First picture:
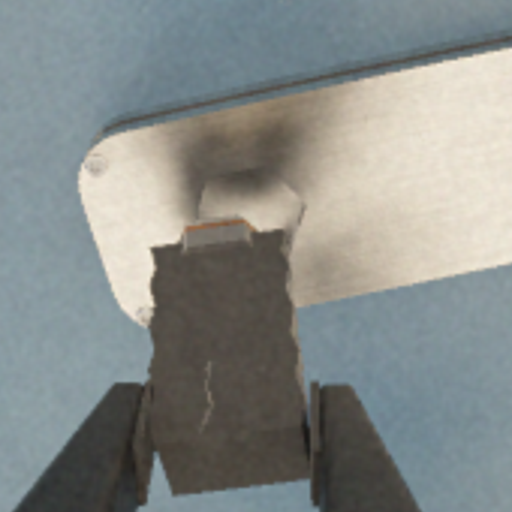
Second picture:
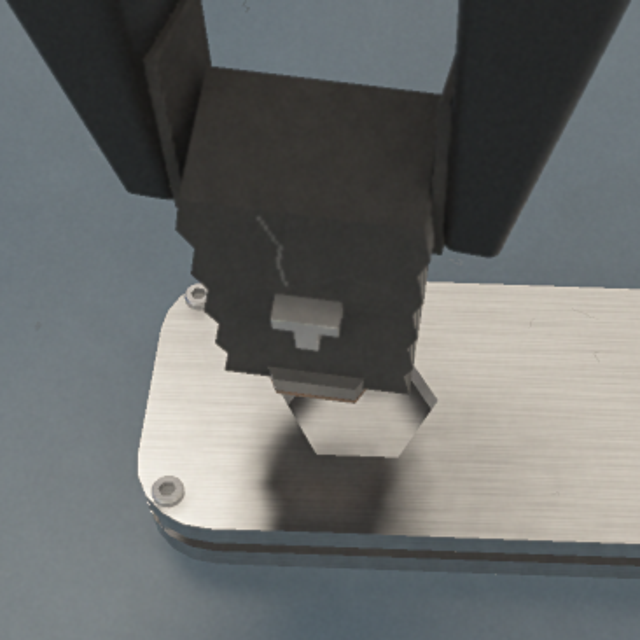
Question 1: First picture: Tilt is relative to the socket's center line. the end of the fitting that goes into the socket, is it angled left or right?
left
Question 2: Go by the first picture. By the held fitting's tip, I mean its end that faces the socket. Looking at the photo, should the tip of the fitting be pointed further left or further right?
It should be pointed further right.
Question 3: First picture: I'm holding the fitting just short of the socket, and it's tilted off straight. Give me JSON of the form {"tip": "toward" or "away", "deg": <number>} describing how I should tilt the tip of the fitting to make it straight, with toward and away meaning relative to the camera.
{"tip": "away", "deg": 15}
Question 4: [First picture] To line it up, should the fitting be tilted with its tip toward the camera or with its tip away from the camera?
Tilt it 15° with its tip away from the camera.
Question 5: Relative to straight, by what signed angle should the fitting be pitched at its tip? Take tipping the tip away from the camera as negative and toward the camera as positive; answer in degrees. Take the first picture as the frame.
-15°
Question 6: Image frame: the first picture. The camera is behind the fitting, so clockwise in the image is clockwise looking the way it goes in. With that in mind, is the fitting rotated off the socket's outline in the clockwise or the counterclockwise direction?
It's rotated off in the clockwise direction.
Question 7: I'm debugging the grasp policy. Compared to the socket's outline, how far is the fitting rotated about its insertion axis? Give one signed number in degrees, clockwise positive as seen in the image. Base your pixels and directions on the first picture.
6°
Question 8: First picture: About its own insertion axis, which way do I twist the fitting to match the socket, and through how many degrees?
Counterclockwise, through 6 degrees.
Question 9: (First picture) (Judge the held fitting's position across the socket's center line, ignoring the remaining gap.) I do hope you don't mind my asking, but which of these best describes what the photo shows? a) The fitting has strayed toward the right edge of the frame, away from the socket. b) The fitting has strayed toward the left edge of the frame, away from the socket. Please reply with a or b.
b
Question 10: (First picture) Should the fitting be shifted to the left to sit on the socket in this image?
No
